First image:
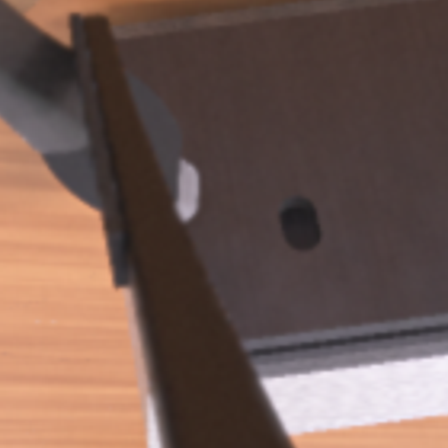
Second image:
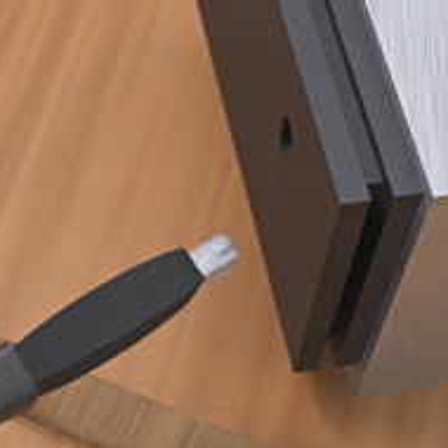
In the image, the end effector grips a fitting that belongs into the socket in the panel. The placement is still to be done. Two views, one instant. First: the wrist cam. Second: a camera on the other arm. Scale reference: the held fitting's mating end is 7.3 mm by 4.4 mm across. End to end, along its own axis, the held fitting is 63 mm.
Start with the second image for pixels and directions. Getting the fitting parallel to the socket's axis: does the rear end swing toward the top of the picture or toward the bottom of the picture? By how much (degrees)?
Up, 20 degrees
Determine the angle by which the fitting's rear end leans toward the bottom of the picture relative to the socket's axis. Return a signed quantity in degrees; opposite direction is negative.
20
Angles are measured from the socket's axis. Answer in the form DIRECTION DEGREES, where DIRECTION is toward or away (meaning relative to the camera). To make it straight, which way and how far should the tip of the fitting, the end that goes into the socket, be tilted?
toward 16
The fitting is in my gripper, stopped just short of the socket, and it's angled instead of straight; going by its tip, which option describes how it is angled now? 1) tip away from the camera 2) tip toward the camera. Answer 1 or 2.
1
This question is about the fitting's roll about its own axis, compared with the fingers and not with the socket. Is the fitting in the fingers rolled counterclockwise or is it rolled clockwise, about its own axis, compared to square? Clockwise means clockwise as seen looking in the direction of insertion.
Clockwise
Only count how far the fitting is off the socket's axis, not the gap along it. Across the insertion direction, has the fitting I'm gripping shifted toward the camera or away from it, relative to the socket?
It has shifted toward the camera.
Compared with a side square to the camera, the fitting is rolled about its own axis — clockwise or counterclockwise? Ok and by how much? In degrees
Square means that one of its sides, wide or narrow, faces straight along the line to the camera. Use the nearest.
Counterclockwise, 9 degrees
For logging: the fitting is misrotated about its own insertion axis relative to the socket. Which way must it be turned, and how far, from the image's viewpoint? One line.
counterclockwise 14 degrees
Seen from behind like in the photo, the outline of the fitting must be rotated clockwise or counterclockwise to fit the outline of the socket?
counterclockwise
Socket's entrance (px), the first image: (299, 223)
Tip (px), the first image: (182, 193)
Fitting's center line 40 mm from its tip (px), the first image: (26, 76)
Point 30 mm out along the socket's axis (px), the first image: (322, 113)
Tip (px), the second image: (225, 252)
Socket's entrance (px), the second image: (286, 139)
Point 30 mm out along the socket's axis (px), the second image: (63, 171)
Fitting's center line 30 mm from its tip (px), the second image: (29, 369)
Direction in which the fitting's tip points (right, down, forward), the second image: [0.84, -0.48, 0.25]
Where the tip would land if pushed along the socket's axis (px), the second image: (312, 240)
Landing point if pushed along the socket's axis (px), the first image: (180, 231)
